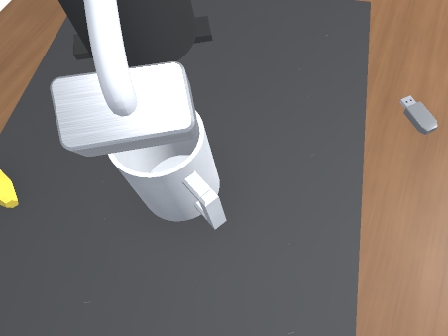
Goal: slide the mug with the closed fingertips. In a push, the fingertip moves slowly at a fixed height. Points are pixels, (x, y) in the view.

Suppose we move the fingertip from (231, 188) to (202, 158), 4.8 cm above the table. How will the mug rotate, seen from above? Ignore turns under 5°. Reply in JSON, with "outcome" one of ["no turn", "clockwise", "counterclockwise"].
{"outcome": "counterclockwise"}
